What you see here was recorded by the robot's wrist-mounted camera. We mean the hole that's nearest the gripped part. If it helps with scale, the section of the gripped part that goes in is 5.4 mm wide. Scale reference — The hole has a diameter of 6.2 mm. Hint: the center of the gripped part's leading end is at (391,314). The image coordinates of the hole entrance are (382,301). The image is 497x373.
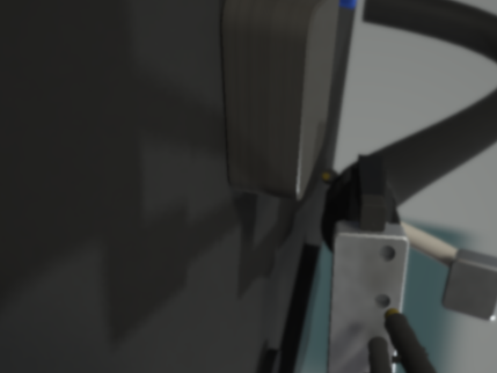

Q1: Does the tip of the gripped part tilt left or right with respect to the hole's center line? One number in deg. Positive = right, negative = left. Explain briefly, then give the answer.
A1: Tip at (391,314)
30 mm back along its center line: (417,367)
If it were straight, that would be at (401,367)
The difference has a component of 16.6 px right
At about 3.65 px/mm, that's 16.6 / 3.65 = 4.5 mm
Its tail end leans asin(4.5 / 30) = 9° that way, so its tip points left
Final answer: -9
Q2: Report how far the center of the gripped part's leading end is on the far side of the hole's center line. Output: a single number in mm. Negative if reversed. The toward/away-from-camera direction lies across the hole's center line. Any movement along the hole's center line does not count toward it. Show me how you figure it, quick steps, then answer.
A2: Tip at (391,314), hole at (382,301)
Gap along the axis ≈ 14.2 mm
Pushed straight in, it lands at (388,296)
Its miss has a component of 4.2 px towards the camera
Scale that way ≈ 2.4 px/mm
Offset = 4.2 / 2.4 = 1.8 mm
Final answer: -1.8
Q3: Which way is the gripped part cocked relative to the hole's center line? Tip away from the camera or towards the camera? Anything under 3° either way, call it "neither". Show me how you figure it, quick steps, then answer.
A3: Tip at (391,314)
30 mm back along its center line: (417,367)
If it were straight, that would be at (401,367)
The difference has a component of 3.2 px away from the camera
At about 3.05 px/mm, that's 3.2 / 3.05 = 1.0 mm
Its tail end leans asin(1.0 / 30) = 2° that way, so its tip points towards the camera
Final answer: neither
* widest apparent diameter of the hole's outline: 16 px
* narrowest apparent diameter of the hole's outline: 15 px
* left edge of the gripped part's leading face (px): (383,316)
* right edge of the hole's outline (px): (390,300)
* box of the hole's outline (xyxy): [373, 294, 390, 308]
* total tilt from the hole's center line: 9°
